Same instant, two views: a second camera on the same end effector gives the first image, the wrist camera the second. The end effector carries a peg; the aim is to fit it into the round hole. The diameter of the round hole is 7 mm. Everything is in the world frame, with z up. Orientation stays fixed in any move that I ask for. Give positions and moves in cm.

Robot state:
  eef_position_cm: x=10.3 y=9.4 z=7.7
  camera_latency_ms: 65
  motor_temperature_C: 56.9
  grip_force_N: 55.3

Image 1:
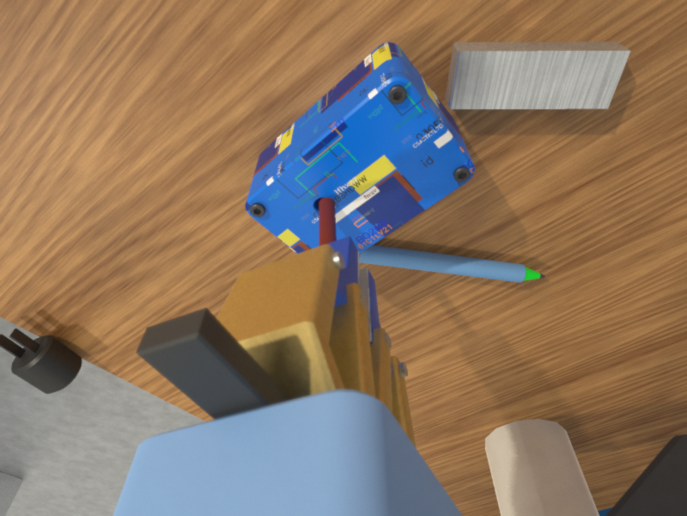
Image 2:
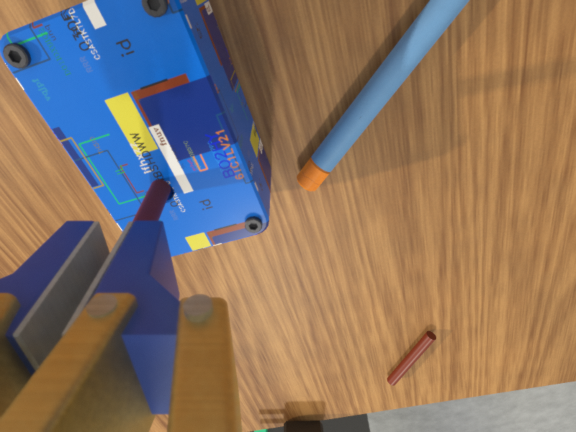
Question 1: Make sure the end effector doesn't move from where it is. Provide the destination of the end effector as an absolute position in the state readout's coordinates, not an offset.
x=10.3 y=9.4 z=7.7
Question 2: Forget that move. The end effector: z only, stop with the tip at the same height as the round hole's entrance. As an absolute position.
x=10.3 y=9.4 z=7.7
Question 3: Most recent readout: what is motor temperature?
56.9 C
